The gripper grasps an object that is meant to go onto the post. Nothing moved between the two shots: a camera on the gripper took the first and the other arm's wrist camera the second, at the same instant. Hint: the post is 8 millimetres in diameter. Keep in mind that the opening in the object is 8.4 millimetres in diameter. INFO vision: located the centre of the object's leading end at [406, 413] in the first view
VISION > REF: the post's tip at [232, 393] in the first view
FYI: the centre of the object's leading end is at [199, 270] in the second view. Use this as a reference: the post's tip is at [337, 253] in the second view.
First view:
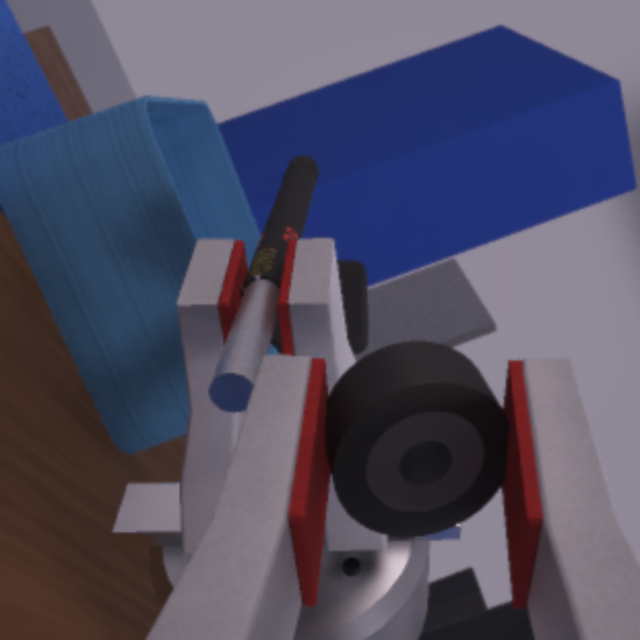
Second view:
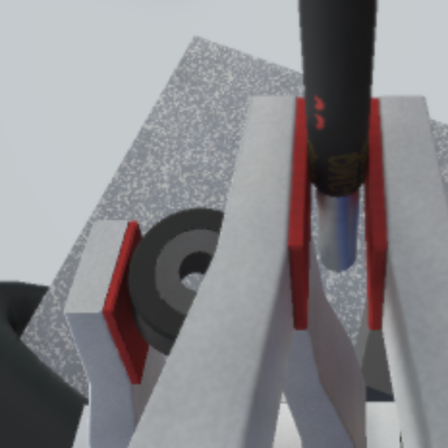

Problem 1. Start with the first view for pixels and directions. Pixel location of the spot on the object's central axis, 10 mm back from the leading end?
[420, 449]
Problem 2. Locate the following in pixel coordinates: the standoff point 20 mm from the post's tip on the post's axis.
[208, 467]
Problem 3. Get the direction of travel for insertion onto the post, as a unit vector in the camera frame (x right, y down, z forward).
[-0.03, -0.41, 0.91]
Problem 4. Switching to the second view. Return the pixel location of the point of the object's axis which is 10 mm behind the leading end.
[196, 286]
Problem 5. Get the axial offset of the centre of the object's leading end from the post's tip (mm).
3.1 mm
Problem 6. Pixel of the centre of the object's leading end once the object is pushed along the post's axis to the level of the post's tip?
[196, 265]
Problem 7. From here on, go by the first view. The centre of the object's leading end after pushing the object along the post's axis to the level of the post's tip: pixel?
[405, 403]
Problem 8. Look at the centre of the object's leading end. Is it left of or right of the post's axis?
Right
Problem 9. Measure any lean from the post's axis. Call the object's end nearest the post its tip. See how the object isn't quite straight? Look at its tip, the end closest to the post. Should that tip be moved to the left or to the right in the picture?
Right
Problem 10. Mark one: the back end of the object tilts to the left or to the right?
right
